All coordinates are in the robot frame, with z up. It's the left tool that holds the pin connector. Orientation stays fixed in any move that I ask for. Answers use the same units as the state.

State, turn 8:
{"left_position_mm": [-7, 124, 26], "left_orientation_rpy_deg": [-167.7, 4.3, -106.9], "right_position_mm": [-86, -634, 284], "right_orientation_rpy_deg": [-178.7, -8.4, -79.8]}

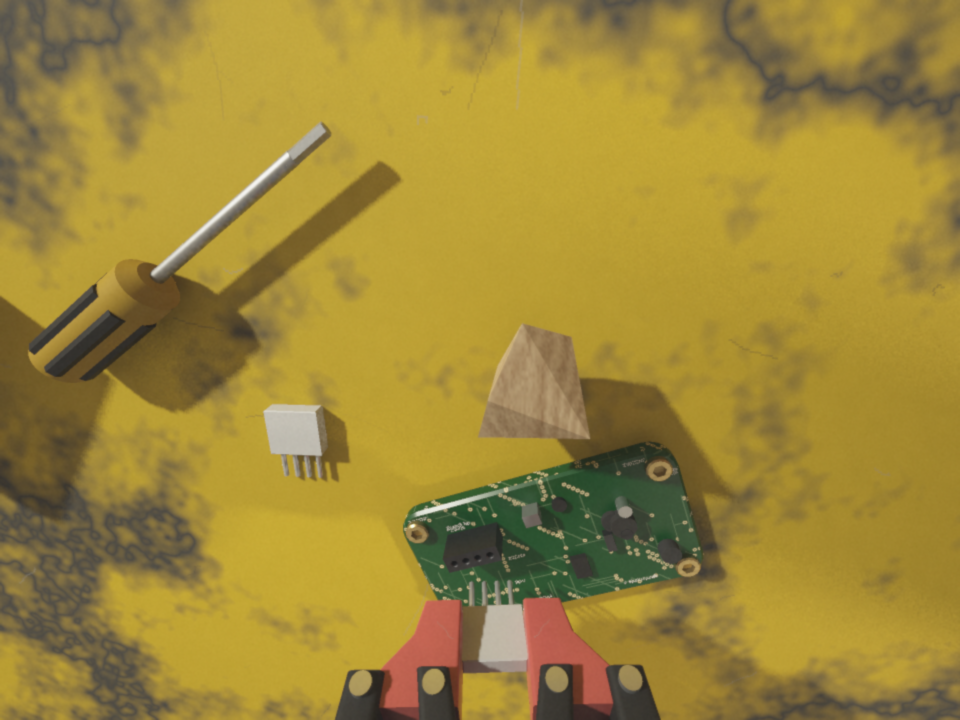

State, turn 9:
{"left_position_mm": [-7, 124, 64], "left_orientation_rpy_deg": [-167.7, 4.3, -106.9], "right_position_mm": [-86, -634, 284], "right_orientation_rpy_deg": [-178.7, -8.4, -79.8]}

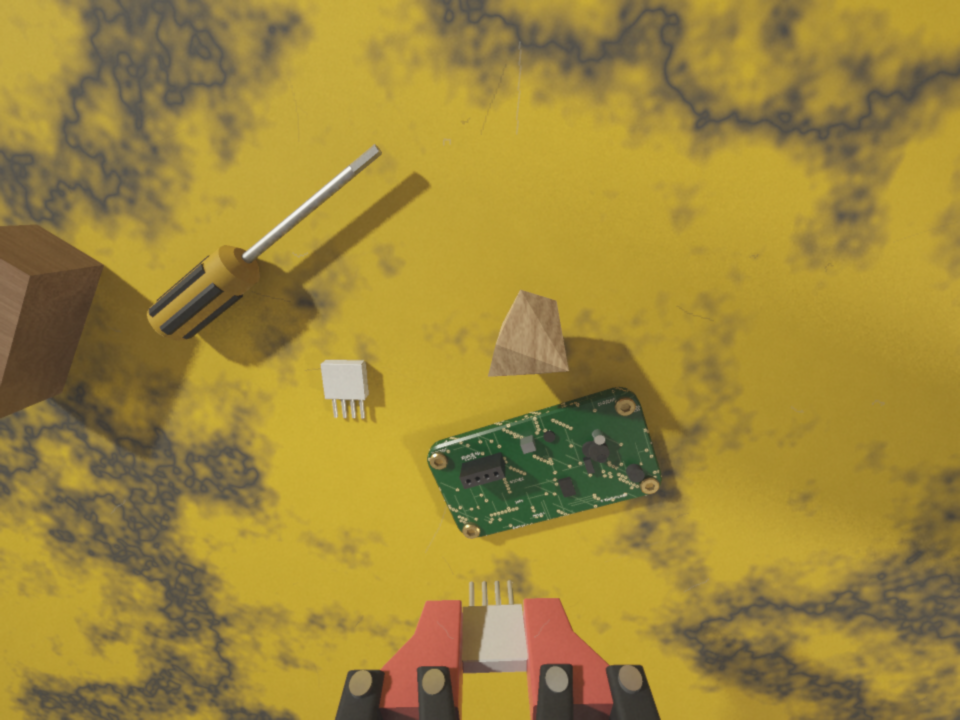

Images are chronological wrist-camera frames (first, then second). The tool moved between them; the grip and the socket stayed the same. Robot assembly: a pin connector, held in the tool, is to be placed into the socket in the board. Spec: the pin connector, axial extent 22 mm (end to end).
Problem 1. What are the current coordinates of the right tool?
[-86, -634, 284]

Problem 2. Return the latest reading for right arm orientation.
[-178.7, -8.4, -79.8]

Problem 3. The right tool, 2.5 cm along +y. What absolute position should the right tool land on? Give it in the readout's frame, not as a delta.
[-86, -609, 284]

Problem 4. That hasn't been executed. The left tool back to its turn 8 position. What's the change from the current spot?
[0, 0, -38]
